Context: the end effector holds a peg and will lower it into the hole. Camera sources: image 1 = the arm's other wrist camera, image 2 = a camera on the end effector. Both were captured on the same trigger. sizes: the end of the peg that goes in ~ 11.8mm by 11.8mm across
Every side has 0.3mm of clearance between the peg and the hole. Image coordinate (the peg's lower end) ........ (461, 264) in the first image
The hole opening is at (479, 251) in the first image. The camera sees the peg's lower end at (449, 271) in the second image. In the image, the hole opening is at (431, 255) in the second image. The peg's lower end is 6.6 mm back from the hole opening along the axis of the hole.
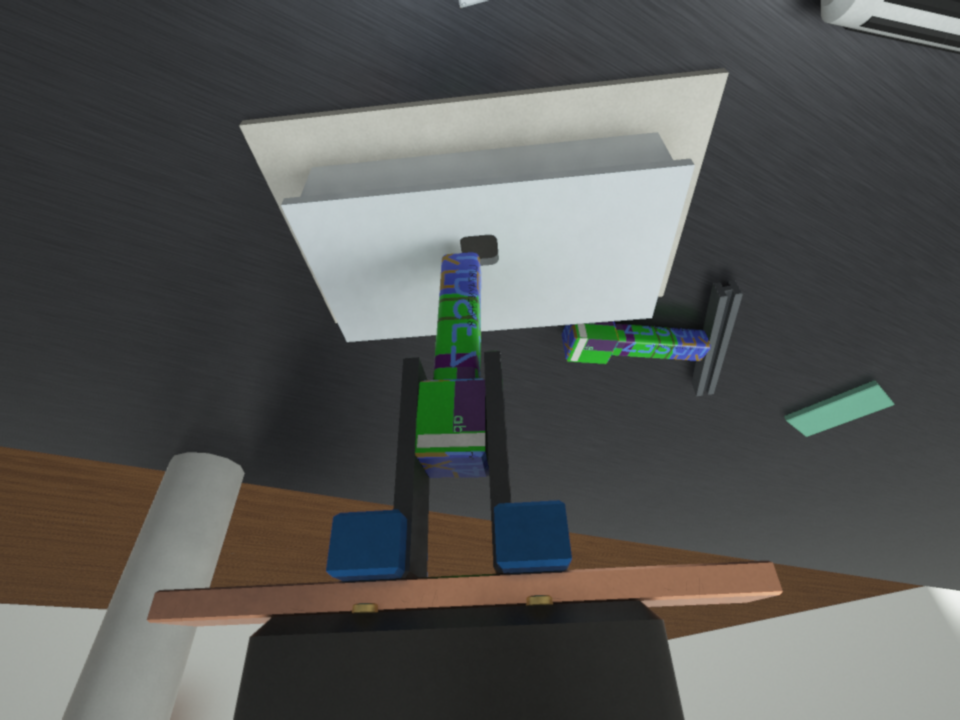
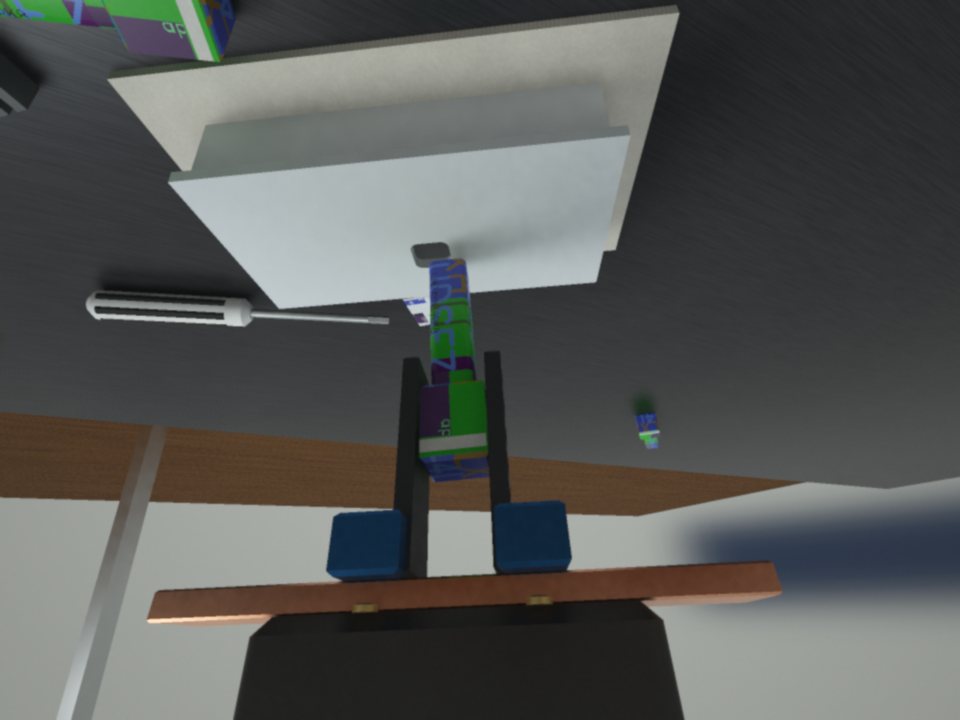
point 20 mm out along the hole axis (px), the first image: (480, 293)
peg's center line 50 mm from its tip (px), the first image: (456, 405)
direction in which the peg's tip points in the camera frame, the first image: [0.01, -0.85, 0.53]
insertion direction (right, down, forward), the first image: [-0.02, -0.78, 0.62]
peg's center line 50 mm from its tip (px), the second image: (456, 409)
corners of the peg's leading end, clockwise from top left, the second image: (430, 261), (463, 257), (466, 280), (436, 283)
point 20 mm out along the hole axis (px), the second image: (431, 306)
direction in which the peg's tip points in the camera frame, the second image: [-0.07, -0.84, 0.54]
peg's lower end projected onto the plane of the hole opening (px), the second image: (448, 254)
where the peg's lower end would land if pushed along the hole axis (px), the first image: (462, 251)

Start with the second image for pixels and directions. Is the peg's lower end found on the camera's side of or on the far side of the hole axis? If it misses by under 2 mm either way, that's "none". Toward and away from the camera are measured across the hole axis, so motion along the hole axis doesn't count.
none

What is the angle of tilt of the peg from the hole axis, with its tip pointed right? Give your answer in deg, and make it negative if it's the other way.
-1

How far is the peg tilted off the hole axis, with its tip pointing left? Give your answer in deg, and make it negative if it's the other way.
1

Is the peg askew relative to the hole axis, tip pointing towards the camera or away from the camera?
away

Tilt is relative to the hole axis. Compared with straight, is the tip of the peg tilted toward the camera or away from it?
The tip is tilted 7° away from the camera.

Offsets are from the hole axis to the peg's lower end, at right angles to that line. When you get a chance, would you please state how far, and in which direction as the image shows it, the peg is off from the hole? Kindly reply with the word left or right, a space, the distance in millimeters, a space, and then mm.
right 5.7 mm

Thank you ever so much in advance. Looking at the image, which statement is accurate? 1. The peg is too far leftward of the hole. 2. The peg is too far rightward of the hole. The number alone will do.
2
